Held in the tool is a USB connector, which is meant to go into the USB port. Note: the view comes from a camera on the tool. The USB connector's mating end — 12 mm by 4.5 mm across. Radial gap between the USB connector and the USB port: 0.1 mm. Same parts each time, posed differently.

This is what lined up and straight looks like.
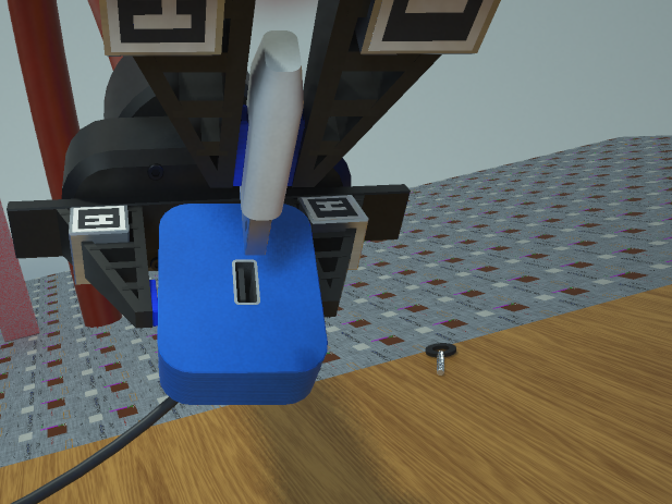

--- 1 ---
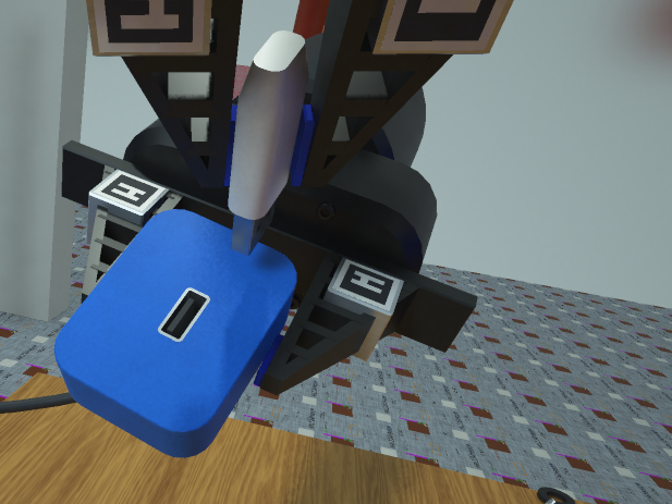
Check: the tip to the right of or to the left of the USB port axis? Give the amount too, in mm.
13.5 mm right

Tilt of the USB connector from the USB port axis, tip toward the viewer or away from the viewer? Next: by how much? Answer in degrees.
3 deg toward

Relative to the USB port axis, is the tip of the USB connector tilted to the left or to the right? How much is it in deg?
1 deg left
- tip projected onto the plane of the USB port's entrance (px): [248, 258]

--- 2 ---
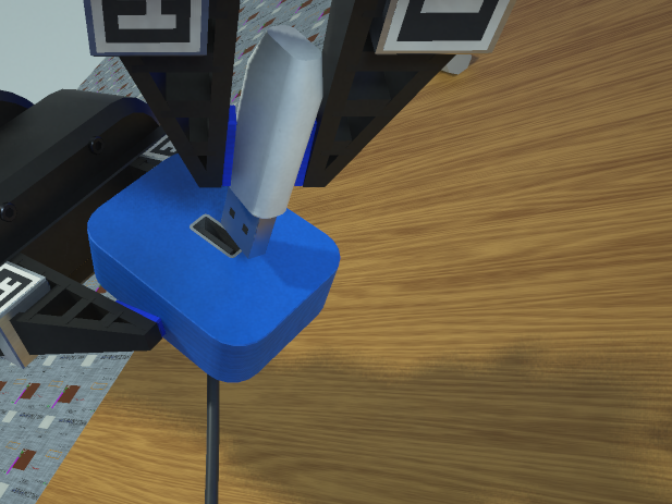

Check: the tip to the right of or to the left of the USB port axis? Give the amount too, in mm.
5.3 mm right

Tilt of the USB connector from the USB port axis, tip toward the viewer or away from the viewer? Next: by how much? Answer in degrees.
6 deg toward

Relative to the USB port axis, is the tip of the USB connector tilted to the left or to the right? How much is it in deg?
5 deg left
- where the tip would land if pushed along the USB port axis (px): [240, 252]

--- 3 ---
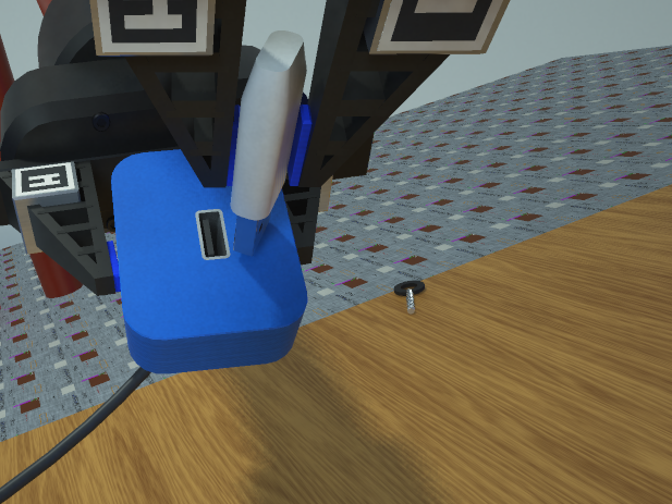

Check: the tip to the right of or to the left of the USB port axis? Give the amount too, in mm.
8.5 mm right

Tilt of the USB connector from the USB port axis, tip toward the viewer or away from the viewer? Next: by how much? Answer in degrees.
4 deg toward
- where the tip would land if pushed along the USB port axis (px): [251, 237]

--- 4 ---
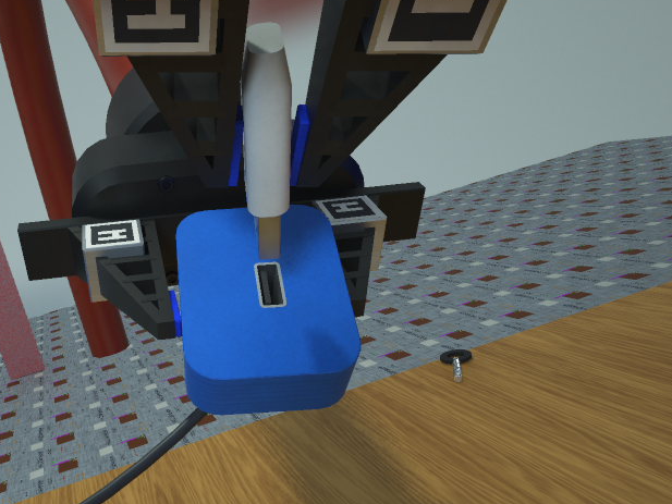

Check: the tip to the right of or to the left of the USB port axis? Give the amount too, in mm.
1.8 mm left

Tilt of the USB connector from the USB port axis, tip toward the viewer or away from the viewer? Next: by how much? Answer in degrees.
5 deg toward

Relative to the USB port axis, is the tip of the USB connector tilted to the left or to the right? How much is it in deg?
6 deg right
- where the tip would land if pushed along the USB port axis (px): [262, 282]

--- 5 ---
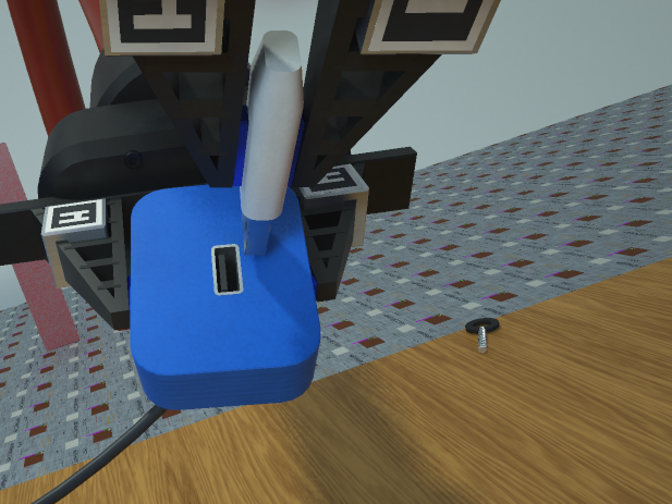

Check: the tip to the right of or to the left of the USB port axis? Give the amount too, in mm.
5.8 mm right

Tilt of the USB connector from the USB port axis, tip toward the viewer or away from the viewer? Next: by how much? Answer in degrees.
1 deg toward

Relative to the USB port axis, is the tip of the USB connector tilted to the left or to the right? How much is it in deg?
6 deg left
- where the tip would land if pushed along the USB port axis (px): [253, 241]

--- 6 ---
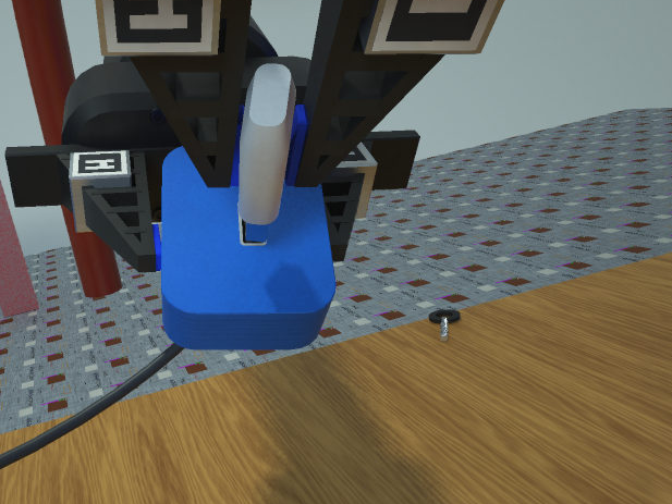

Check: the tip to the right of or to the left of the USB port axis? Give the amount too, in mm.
1.4 mm right

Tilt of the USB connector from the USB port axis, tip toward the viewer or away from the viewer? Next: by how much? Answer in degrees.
17 deg away

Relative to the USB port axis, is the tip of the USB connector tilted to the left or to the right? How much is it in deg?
2 deg right
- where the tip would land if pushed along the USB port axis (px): [255, 237]
